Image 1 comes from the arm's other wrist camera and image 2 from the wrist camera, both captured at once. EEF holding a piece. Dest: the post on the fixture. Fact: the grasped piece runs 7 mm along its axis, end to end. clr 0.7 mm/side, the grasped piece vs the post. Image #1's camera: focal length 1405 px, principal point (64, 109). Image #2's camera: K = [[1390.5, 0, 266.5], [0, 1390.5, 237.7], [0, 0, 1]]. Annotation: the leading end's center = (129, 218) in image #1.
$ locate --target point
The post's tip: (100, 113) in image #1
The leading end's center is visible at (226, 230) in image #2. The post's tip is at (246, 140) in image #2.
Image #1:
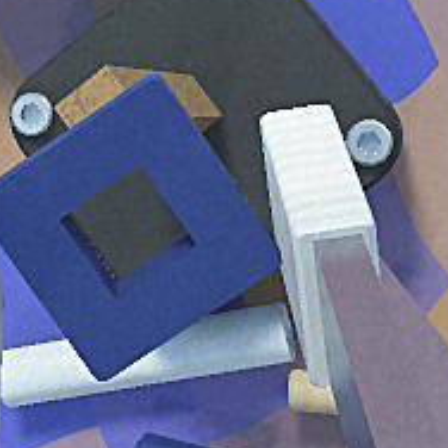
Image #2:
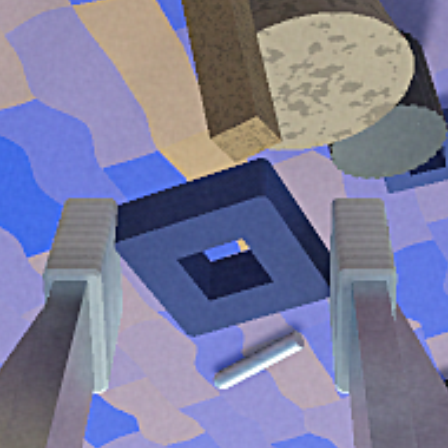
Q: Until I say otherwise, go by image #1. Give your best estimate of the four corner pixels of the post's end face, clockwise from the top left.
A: (53, 107), (106, 65), (147, 119), (94, 161)

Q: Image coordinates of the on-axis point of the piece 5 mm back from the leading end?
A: (128, 228)

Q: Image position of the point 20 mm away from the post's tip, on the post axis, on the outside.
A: (54, 114)

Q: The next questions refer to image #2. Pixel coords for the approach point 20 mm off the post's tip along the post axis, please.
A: (272, 253)

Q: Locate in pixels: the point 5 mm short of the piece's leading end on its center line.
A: (225, 259)

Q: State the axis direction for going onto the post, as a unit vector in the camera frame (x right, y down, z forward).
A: [-0.18, -0.83, 0.53]

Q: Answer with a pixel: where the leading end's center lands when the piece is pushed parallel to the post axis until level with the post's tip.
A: (199, 97)

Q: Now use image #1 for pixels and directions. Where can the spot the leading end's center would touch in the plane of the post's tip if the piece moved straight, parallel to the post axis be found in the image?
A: (171, 203)

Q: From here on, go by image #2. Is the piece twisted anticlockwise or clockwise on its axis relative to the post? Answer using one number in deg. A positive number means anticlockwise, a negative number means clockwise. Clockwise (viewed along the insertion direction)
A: -4

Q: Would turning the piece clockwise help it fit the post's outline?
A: No.

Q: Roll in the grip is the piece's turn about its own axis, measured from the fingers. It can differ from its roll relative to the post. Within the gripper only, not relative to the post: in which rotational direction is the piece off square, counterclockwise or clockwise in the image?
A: Counterclockwise

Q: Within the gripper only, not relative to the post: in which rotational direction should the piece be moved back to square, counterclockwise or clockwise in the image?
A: Clockwise

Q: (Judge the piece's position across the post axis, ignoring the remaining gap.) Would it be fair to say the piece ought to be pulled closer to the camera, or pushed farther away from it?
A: pushed

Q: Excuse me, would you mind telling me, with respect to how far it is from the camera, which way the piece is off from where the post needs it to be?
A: Too near the camera

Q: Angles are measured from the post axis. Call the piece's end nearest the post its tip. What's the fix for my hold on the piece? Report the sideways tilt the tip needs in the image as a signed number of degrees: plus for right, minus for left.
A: -10°

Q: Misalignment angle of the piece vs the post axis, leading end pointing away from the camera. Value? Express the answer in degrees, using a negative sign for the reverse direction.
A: 10

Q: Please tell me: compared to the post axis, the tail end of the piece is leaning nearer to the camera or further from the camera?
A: Nearer

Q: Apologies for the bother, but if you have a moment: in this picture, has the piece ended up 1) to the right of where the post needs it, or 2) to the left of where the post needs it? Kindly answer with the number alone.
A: 2

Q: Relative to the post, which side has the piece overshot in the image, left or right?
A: Left
